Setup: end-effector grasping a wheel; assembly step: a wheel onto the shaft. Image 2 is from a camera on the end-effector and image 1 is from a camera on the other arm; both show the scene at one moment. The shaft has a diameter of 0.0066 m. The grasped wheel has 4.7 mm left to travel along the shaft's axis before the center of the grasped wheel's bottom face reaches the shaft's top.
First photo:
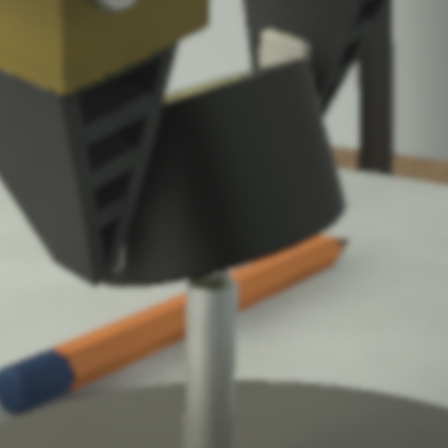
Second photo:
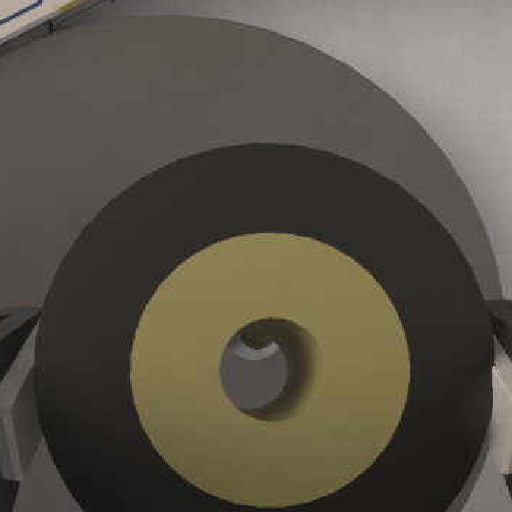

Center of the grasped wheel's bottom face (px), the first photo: (219, 243)
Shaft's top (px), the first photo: (212, 272)
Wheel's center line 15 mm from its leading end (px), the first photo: (185, 126)
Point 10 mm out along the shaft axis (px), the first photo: (212, 195)
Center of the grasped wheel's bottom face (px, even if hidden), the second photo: (248, 370)
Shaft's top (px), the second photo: (258, 331)
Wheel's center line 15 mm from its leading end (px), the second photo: (266, 370)
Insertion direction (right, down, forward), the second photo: [-0.24, 0.14, 0.96]
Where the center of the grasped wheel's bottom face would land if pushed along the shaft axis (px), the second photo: (238, 360)
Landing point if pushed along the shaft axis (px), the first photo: (219, 280)
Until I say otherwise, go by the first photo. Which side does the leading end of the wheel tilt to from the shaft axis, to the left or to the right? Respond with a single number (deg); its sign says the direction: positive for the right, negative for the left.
15.5
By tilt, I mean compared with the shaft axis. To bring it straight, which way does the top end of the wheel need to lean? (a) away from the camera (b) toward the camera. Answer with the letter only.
b
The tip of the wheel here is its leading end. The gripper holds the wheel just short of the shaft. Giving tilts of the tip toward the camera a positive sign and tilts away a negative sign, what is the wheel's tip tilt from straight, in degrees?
+2.9°
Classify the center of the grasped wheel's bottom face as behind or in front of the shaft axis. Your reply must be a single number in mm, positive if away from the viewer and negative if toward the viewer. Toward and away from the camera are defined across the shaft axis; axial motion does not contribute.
-3.5
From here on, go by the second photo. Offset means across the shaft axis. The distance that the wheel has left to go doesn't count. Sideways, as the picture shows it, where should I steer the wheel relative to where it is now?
Further right
